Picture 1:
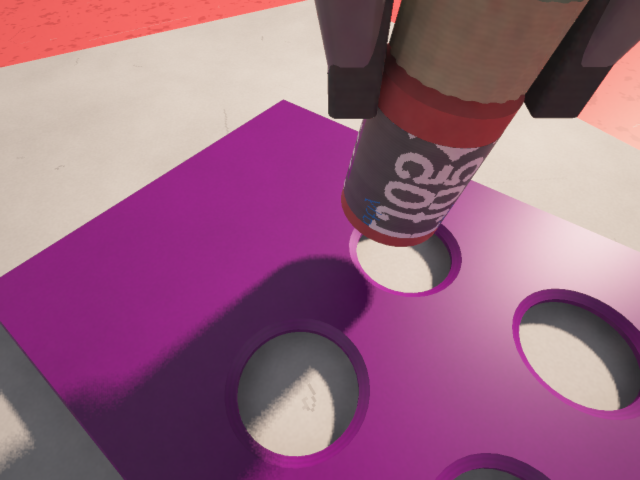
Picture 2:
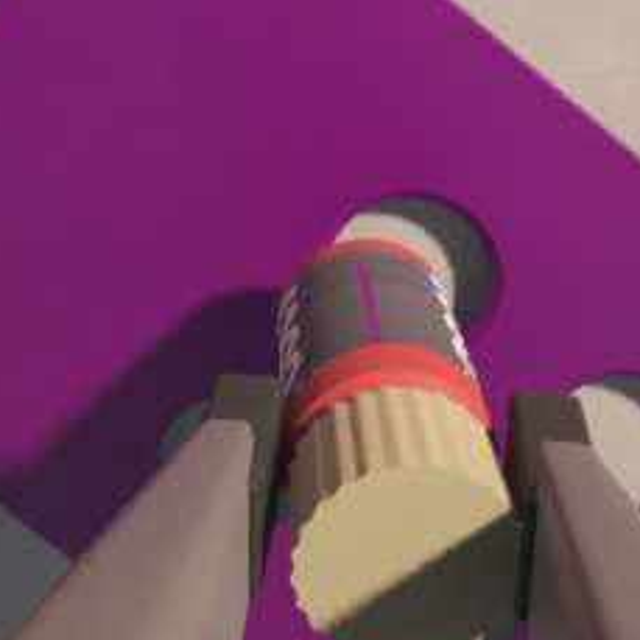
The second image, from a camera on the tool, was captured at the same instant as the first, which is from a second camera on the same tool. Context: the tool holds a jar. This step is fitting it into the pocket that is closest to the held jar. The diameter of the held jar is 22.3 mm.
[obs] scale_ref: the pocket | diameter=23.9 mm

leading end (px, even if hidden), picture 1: [387, 210]
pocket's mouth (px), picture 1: [404, 248]
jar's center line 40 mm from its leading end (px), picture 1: [475, 24]
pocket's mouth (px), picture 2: [407, 281]
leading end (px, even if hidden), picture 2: [361, 308]
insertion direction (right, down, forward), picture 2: [0.08, -0.19, 0.98]
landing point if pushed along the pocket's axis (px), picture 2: [366, 273]
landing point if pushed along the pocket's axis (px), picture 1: [380, 245]
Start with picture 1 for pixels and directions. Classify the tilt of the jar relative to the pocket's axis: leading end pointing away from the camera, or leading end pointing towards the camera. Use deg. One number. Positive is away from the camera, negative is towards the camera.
1.6
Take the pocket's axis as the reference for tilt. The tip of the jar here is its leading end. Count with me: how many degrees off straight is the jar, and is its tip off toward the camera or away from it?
1.6 degrees, away from the camera.
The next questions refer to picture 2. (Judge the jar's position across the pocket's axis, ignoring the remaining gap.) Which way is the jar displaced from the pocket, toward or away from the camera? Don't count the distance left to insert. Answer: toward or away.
toward
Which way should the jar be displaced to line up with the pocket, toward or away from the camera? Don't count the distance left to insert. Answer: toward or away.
away
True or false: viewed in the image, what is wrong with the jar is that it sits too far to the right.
False
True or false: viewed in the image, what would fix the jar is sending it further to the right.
True
